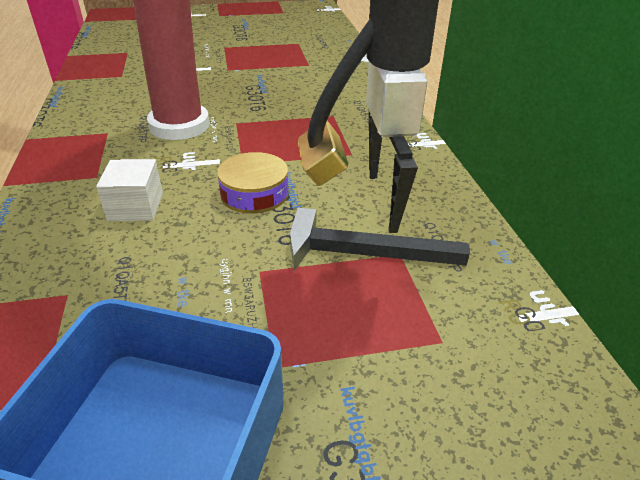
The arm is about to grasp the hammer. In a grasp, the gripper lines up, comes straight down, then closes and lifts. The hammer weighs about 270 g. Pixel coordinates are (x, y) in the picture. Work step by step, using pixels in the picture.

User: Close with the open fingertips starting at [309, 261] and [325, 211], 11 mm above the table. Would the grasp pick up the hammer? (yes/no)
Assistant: Way in: clear.
The fingers overlap it by 5 mm from their tips.
Width at the pads: 19 mm
Once gripped, the pads press on it head-on.
Weight: about 270 g
Center of mass: [312, 235], 7 mm horizontally from the middle of where it's gripped
The pads can hold that.
Answer: yes
